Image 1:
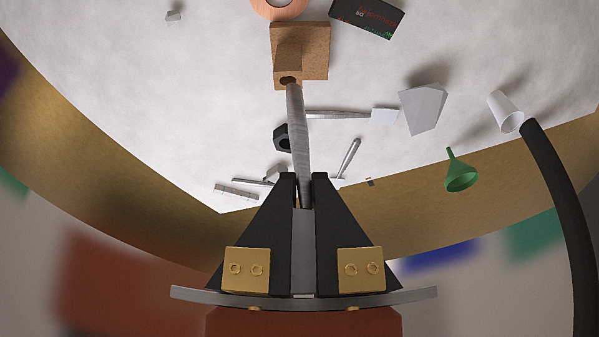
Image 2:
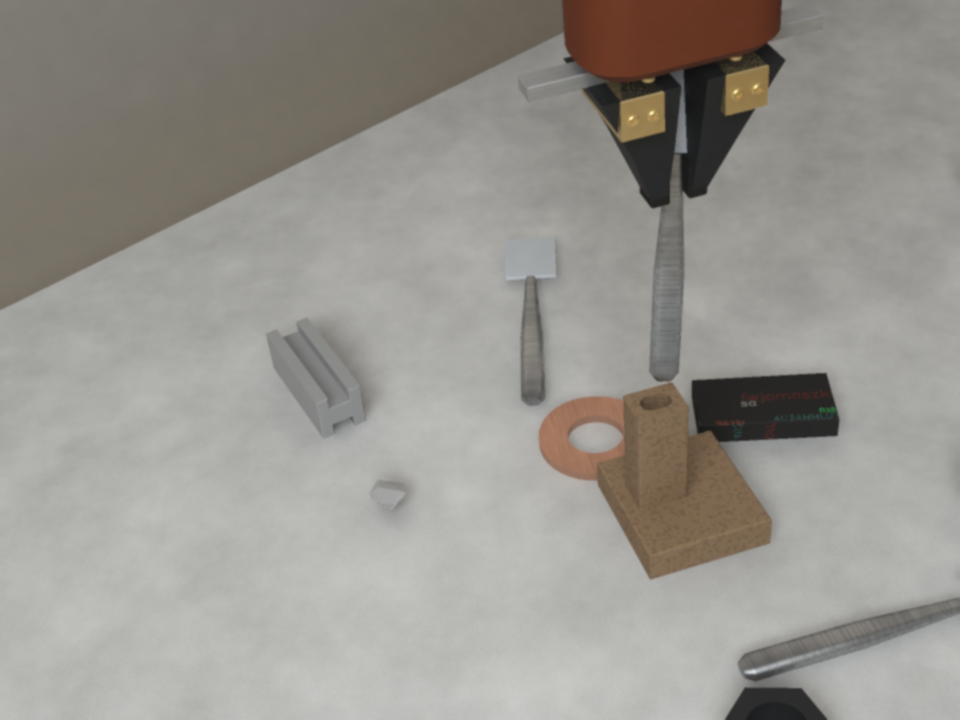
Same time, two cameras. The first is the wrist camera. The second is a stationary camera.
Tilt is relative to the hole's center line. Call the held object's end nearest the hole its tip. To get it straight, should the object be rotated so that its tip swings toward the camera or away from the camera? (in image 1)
Toward the camera
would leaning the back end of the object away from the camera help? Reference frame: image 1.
yes
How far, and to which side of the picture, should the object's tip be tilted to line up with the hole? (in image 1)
4° to the right
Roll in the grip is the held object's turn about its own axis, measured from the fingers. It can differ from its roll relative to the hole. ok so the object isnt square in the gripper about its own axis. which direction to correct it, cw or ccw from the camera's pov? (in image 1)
ccw
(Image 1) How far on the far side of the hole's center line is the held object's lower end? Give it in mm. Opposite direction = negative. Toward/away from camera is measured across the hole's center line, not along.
-3
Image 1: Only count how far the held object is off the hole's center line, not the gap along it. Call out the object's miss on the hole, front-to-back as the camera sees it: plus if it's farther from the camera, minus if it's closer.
-3 mm
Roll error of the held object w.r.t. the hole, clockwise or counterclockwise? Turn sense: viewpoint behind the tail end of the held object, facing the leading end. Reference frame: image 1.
Clockwise
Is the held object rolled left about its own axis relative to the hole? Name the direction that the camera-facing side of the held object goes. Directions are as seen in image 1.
No
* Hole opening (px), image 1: (287, 80)
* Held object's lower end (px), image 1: (293, 85)
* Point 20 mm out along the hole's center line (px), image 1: (287, 94)
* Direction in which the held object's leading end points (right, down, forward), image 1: [-0.07, -0.78, 0.62]
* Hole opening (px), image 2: (655, 401)
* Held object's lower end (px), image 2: (663, 378)
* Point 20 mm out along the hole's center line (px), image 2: (655, 367)
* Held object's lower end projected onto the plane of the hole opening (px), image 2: (663, 396)
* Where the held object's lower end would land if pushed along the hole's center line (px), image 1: (293, 78)
